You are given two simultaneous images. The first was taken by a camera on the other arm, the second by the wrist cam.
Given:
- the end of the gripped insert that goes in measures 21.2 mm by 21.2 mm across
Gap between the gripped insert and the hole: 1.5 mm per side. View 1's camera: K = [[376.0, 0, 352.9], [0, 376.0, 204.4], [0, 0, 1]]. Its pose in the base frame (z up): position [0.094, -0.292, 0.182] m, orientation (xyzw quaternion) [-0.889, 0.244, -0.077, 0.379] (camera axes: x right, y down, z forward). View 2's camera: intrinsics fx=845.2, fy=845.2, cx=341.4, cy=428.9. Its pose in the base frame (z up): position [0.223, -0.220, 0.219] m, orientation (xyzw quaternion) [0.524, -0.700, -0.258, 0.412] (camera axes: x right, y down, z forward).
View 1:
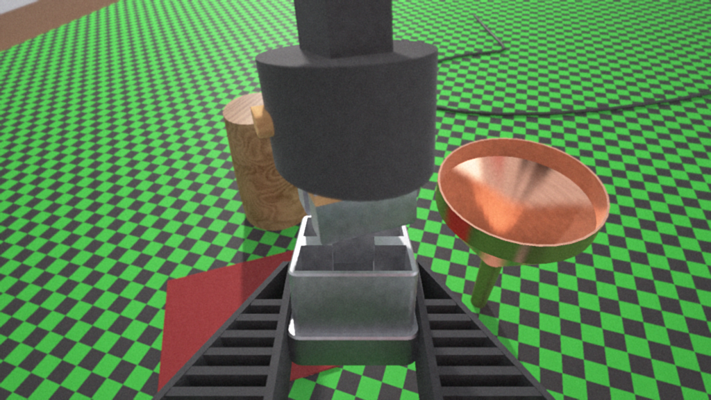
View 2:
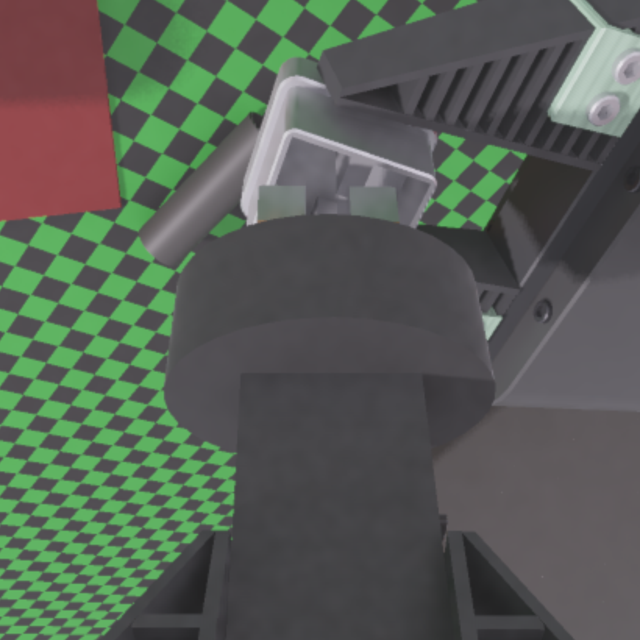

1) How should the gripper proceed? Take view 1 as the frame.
Swing the gripped insert's back end 4.3 degrees right and 2.8 degrees to the far side, pivoting on its tip. Twist it 18.7 degrees clockwise, as seen from its back end. Shift the gripped insert 2.1 mm to the near side. Then push it straight in.

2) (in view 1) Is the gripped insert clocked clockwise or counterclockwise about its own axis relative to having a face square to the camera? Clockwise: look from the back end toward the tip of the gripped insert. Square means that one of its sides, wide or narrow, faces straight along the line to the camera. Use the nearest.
Counterclockwise

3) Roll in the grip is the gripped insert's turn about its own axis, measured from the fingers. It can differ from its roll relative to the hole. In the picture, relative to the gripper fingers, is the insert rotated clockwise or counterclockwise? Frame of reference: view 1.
It's rotated clockwise.

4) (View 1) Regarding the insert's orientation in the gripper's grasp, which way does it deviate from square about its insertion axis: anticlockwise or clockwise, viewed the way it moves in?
Clockwise
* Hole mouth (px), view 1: [353, 240]
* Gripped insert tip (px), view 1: [354, 212]
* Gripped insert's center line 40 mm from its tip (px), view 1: [338, 20]
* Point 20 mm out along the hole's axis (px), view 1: [353, 158]
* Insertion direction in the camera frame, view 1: [0.00, 0.90, 0.43]
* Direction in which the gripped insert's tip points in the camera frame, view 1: [0.07, 0.88, 0.47]
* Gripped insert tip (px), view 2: [325, 237]
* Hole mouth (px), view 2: [336, 221]
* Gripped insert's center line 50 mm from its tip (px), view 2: [333, 486]
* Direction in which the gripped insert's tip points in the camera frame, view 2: [-0.03, -0.78, 0.62]
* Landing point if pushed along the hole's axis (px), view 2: [325, 216]
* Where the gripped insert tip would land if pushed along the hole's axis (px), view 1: [354, 236]
